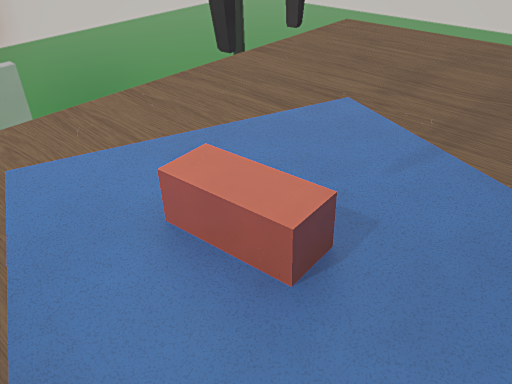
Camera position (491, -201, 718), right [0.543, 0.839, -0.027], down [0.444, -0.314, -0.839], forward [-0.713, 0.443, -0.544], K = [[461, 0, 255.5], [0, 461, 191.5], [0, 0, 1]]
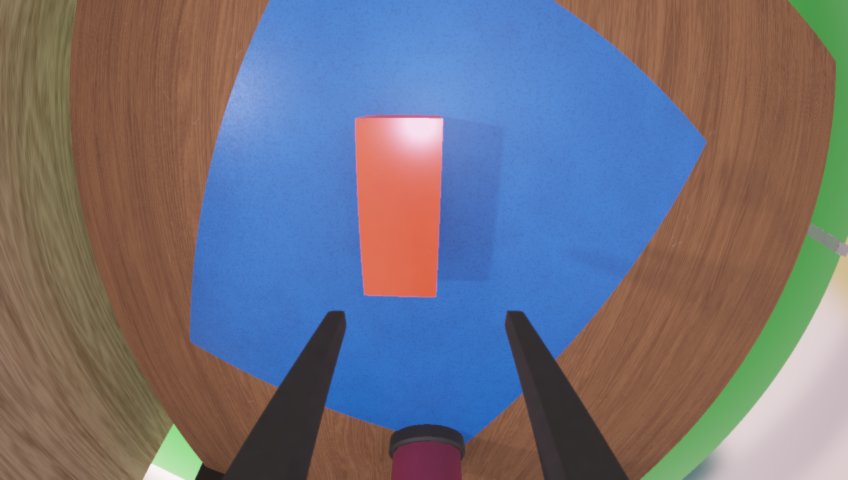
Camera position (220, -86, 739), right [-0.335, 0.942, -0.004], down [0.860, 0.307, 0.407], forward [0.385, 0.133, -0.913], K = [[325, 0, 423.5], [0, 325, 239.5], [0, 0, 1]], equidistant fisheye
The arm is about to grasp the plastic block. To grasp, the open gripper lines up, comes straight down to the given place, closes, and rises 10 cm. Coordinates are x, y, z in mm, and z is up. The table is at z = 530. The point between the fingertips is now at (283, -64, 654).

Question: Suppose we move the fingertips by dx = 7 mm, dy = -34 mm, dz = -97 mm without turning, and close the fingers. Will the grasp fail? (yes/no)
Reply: yes
